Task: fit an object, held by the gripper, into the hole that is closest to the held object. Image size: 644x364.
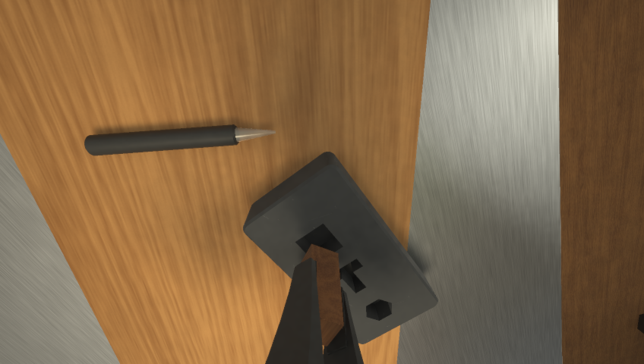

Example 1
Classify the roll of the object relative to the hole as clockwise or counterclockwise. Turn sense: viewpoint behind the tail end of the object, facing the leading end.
Counterclockwise
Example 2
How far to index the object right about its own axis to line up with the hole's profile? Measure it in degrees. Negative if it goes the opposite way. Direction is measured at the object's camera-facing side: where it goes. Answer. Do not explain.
29
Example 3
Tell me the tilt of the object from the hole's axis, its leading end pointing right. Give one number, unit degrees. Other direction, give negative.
3
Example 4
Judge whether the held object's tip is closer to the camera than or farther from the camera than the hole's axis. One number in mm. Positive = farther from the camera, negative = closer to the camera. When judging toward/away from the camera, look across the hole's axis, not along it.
8.5
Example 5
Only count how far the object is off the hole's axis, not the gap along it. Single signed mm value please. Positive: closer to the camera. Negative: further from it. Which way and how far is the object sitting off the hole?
-8.5
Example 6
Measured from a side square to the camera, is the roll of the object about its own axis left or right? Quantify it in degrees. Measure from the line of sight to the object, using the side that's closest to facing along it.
Right, 24 degrees
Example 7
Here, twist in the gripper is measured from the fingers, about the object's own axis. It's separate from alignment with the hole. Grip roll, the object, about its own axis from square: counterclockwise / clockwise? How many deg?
Counterclockwise, 29 degrees
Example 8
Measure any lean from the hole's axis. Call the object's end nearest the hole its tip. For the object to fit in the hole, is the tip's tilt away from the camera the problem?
No
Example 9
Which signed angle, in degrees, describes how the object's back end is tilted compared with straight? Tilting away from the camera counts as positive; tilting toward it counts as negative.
+5°
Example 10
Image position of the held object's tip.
(318, 258)
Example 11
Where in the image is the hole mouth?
(319, 244)
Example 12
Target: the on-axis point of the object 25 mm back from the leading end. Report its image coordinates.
(318, 294)
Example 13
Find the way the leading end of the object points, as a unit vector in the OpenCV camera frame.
[0.00, -0.48, 0.88]
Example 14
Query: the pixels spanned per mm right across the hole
1.8
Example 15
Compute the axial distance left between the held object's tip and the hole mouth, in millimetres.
1.7 mm
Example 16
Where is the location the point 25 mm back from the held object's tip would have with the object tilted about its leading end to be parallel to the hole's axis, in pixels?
(321, 291)
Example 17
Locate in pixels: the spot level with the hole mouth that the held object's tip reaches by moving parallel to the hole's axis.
(318, 256)
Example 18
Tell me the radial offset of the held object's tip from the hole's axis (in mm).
8.5 mm
